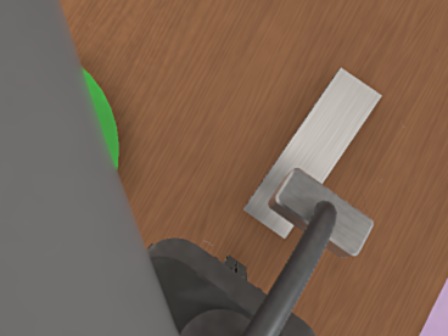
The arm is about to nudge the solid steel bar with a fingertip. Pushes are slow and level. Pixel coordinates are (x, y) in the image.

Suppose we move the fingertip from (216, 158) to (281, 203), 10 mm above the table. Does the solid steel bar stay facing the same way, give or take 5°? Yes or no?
No

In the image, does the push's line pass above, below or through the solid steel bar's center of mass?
Below it

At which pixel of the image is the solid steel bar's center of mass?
(311, 152)

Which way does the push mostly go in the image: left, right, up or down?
right
